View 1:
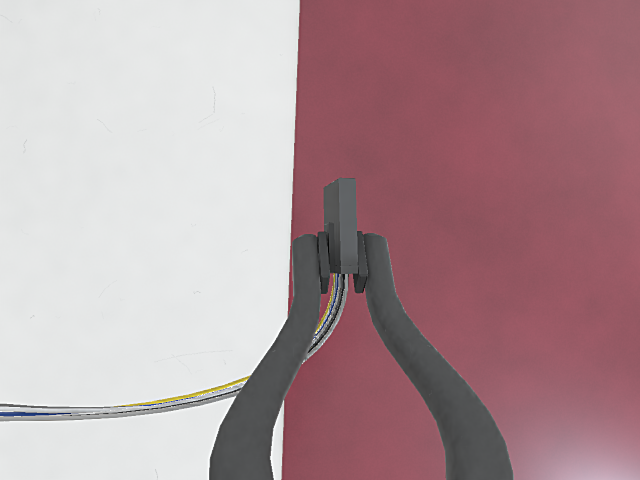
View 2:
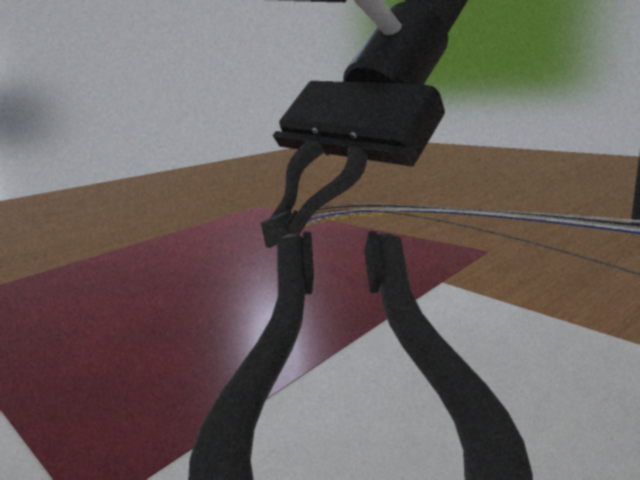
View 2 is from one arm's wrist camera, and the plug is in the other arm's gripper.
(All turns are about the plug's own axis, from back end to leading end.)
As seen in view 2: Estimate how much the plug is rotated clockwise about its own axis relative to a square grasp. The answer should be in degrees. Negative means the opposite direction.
-8
